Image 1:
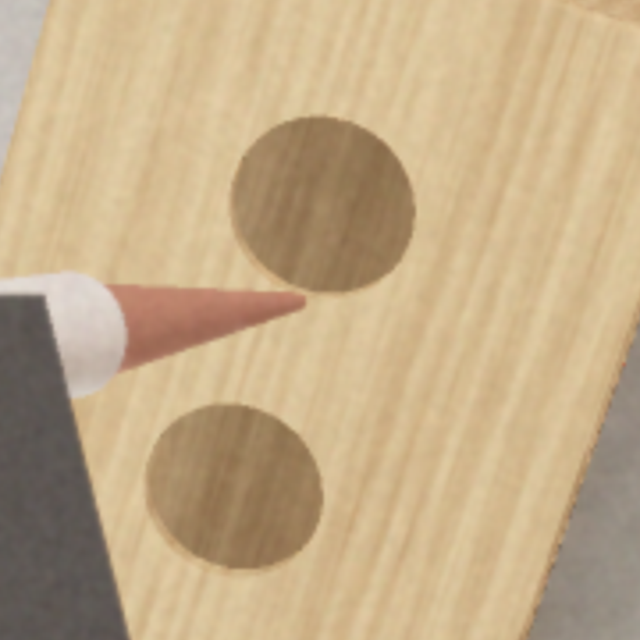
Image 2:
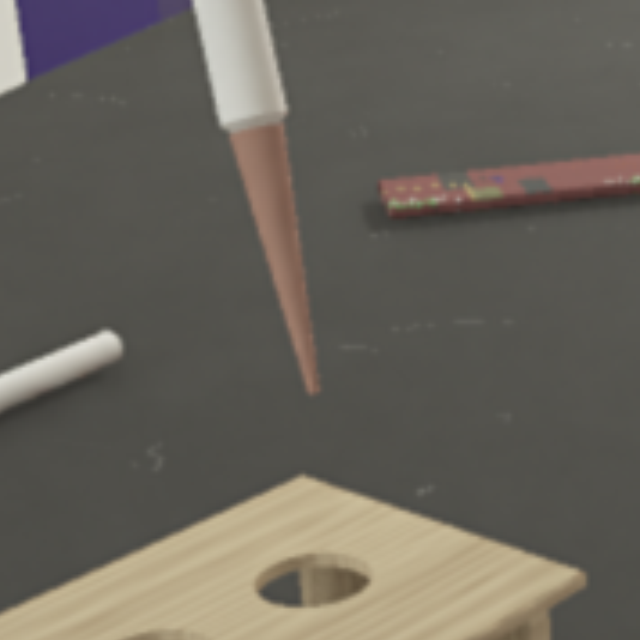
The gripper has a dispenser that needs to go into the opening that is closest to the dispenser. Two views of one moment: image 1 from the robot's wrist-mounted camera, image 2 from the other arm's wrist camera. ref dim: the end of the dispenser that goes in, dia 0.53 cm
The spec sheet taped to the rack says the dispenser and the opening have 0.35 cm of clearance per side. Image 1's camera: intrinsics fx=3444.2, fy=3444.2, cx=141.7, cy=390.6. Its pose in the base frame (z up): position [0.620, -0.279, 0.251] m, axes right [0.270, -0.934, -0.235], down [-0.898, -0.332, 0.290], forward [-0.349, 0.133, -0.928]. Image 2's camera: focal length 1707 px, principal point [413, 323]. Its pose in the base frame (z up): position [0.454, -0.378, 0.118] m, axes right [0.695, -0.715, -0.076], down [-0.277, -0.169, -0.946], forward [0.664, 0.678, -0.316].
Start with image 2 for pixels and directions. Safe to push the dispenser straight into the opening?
No. Tilt the dispenser's back end 7° right and 17° to the near side, pivoting on its tip. Then slide it straight in.
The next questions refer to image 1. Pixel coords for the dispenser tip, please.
[298, 301]
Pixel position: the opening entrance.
[321, 208]
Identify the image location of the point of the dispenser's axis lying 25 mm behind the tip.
[92, 331]
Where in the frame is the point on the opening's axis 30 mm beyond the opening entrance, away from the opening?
[222, 336]
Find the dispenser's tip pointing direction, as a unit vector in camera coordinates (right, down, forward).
[0.47, -0.09, 0.88]
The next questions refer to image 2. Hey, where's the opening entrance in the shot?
[313, 579]
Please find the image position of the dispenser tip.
[314, 392]
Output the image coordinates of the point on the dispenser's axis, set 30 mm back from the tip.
[248, 92]
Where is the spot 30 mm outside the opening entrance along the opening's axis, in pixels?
[284, 301]
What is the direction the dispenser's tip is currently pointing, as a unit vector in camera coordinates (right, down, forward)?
[0.21, 0.98, 0.03]
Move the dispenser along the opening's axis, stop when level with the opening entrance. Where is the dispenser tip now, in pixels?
[333, 584]
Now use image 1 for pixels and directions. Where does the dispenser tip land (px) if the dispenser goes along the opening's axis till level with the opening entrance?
[361, 215]
